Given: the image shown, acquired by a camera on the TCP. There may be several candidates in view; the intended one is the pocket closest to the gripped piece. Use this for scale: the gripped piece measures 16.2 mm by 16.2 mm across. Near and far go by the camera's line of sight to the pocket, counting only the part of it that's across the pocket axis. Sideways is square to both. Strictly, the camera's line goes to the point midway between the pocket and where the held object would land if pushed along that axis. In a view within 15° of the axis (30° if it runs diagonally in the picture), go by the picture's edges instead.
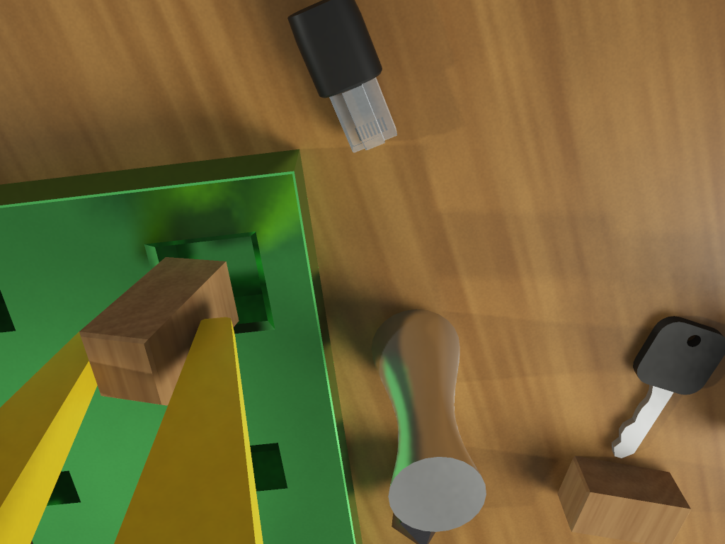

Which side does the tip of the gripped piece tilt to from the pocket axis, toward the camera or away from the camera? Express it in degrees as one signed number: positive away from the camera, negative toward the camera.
-12
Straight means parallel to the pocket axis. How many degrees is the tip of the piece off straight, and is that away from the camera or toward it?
12°, toward the camera
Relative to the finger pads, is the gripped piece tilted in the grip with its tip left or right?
Right
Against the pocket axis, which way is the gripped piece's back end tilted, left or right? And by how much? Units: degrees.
15° left
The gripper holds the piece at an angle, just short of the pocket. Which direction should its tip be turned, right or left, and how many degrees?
Left, 15 degrees
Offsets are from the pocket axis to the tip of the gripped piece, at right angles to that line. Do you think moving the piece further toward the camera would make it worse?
Yes
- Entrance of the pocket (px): (211, 288)
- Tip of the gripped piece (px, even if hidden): (204, 287)
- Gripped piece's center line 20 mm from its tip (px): (158, 333)
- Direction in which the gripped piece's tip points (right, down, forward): [0.31, -0.48, 0.82]
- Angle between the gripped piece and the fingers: 19°
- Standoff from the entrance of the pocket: 6.3 mm
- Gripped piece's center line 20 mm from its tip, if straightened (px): (186, 329)
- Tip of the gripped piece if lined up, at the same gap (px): (206, 300)
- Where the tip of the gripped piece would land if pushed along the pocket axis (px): (208, 276)
